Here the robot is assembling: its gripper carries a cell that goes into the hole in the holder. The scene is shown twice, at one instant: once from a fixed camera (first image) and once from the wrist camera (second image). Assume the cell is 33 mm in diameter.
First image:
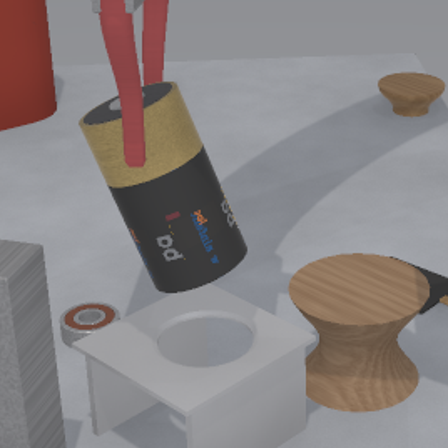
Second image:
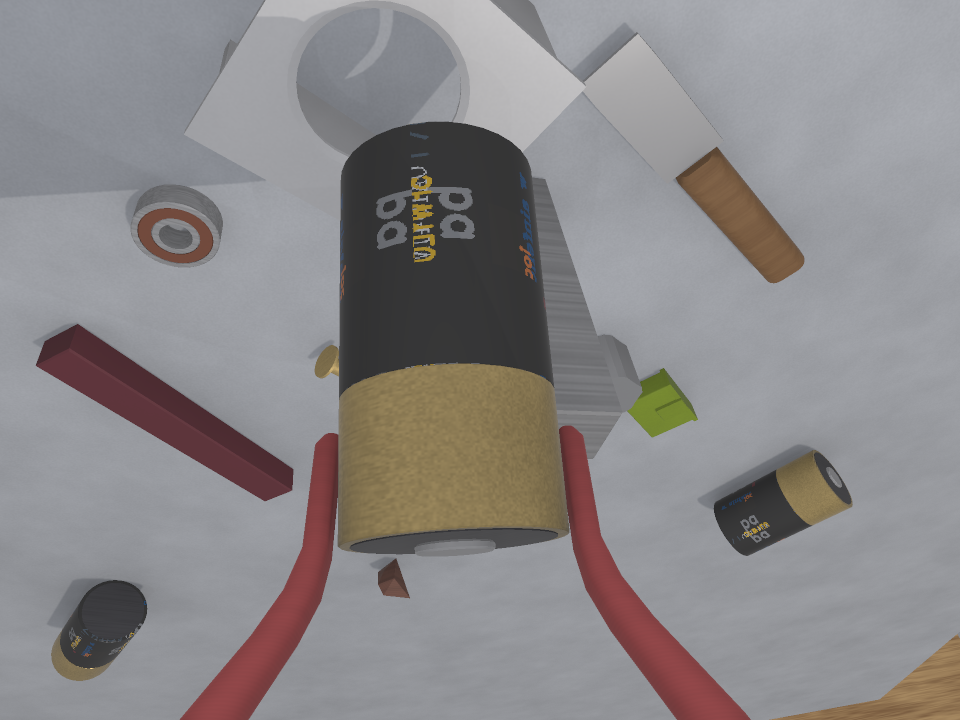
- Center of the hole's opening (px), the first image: (205, 337)
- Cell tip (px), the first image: (201, 267)
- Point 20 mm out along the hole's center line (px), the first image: (203, 288)
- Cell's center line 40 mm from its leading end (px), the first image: (154, 161)
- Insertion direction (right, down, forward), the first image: [-0.03, 0.90, 0.43]
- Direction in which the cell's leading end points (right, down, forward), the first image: [0.32, 0.87, 0.37]
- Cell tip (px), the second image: (437, 183)
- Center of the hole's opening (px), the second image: (380, 95)
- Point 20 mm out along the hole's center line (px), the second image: (384, 149)
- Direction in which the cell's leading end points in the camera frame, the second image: [-0.06, -0.94, 0.35]
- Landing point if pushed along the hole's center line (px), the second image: (421, 87)
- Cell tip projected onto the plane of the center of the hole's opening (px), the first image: (205, 351)
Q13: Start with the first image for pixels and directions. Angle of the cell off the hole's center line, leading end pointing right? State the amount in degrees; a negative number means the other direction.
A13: 19
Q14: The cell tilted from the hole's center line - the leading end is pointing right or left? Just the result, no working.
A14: Right
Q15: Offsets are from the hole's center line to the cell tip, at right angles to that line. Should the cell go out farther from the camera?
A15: Yes
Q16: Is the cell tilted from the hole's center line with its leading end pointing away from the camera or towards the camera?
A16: Towards
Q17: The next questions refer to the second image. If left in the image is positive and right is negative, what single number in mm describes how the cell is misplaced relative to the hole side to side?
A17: -8.6 mm
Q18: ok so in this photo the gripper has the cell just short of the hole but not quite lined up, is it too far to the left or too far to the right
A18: too far to the right
